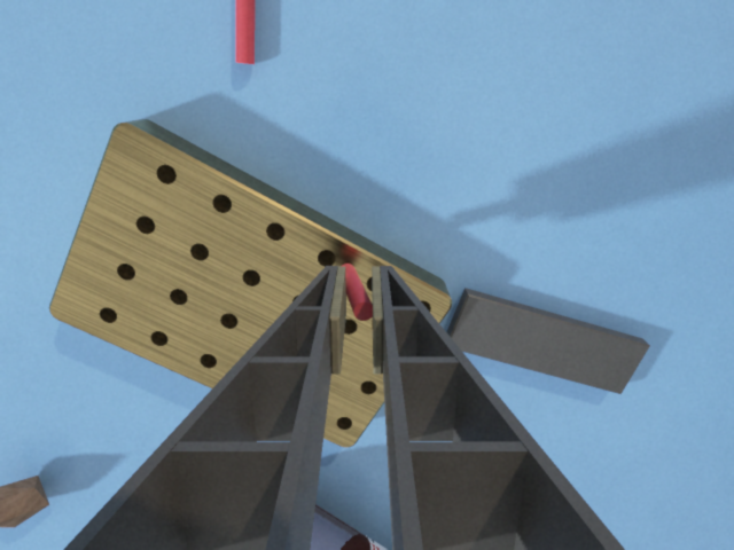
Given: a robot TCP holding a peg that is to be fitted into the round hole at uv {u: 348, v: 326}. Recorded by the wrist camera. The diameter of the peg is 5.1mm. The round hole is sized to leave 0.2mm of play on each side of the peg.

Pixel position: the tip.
[347, 271]
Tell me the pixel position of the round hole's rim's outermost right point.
[357, 327]
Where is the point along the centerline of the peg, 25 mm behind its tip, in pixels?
[362, 306]
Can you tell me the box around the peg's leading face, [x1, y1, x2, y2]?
[338, 263, 355, 279]
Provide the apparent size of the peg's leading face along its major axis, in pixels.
17 px
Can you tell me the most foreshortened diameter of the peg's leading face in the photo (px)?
16 px
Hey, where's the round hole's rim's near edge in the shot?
[349, 319]
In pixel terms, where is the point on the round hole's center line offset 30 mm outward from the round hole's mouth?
[344, 380]
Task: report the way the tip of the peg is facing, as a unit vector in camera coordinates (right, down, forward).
[-0.19, -0.35, 0.92]
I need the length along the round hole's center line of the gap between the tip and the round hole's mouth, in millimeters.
5.3 mm
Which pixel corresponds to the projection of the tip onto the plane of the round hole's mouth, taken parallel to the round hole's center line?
[347, 265]
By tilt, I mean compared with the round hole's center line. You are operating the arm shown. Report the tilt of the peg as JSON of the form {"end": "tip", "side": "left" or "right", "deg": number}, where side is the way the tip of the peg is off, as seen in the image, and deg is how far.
{"end": "tip", "side": "left", "deg": 11}
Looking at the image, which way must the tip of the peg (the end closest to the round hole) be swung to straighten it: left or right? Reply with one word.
right
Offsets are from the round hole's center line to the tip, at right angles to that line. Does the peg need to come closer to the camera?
No.
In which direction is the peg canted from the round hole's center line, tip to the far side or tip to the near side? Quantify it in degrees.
far side, 2°
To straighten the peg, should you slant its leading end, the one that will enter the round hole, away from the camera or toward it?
toward
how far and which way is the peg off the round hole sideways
1.9 mm left
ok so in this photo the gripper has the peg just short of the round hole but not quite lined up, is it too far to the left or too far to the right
too far to the left
